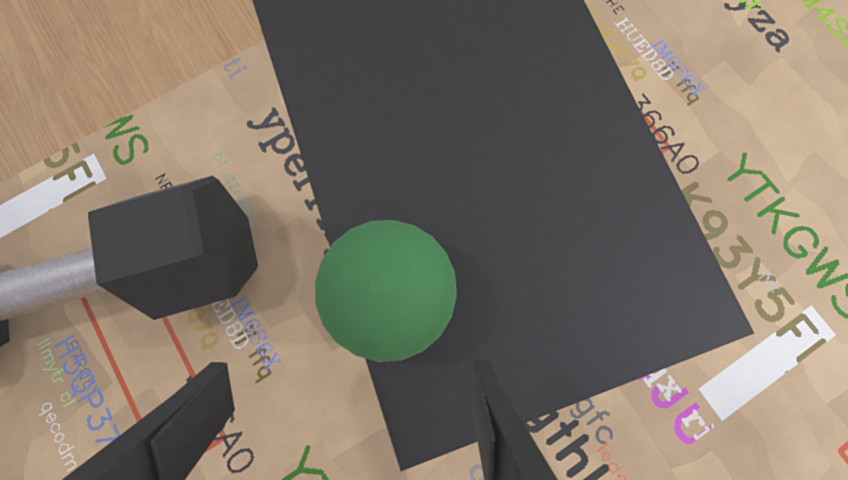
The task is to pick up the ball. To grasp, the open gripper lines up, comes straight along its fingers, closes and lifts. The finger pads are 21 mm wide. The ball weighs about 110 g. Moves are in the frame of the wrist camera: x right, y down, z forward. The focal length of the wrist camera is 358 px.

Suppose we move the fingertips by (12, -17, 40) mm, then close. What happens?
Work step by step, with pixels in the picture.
Open fingertips: (300, 317) and (485, 315)
Their height above the table: 41 mm
Way in: clear.
The fingers overlap it by 24 mm from their tips.
Width at the pads: 65 mm
Once gripped, the pads press on it about 15° from head-on.
Weight: about 110 g
Center of mass: (386, 288)
The pads can hold that.
Answer: It's held firmly, and lifts cleanly.
